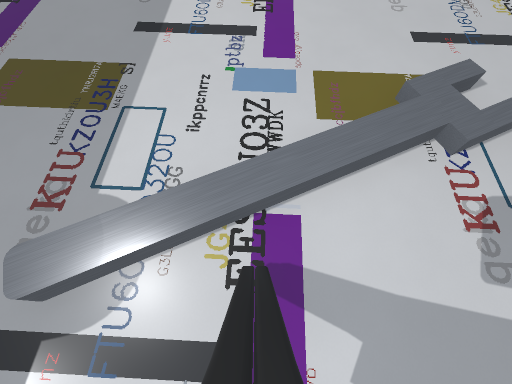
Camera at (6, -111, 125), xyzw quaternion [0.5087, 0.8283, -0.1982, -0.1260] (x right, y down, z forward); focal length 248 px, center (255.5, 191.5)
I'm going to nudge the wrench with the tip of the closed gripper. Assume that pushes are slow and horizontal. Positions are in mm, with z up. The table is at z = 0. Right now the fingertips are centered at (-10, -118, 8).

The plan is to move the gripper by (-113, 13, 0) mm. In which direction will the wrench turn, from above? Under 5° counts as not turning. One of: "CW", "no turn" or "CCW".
no turn
